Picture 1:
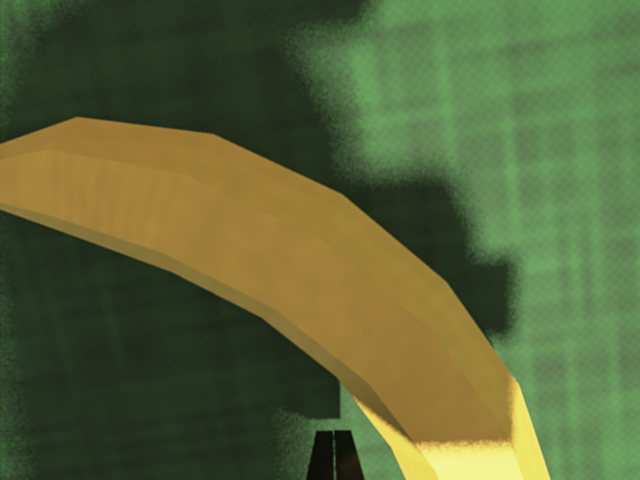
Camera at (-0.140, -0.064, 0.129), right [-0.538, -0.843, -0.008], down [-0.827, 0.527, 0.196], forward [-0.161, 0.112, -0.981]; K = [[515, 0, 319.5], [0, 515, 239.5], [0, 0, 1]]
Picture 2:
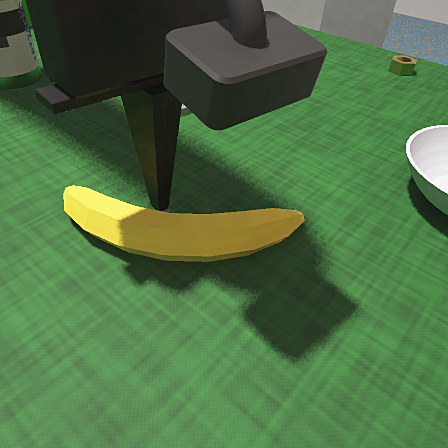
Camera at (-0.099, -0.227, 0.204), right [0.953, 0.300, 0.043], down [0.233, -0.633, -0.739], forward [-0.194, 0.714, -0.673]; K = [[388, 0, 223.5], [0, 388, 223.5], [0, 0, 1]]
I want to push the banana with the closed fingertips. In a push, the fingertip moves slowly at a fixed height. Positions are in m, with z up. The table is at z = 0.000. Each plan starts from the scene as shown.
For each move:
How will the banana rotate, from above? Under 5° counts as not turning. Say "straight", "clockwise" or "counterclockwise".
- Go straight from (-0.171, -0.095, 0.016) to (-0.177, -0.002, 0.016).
counterclockwise
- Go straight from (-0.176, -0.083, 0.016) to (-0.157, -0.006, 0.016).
counterclockwise
